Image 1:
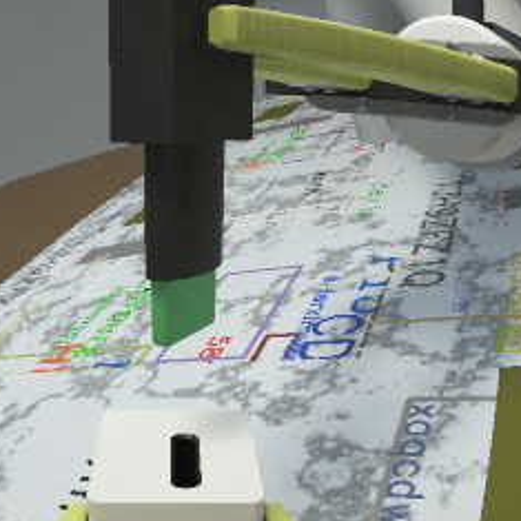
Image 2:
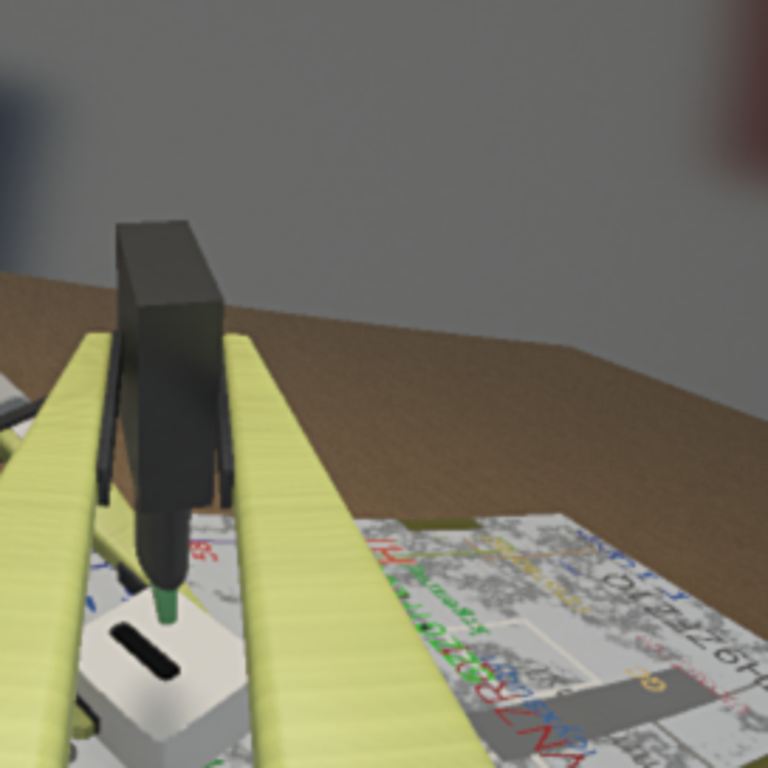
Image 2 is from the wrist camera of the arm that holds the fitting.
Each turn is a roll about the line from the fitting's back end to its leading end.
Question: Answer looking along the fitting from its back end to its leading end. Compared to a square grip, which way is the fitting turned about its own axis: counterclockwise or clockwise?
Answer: Counterclockwise
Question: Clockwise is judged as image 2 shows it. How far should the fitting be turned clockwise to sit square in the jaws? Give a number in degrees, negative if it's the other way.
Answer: 10
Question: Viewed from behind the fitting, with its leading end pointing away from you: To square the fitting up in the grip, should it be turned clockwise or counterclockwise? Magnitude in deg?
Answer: Clockwise, 10°
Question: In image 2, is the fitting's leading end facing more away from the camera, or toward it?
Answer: Away
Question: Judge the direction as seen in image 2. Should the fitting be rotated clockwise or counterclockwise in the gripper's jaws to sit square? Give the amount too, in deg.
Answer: Clockwise, 10°
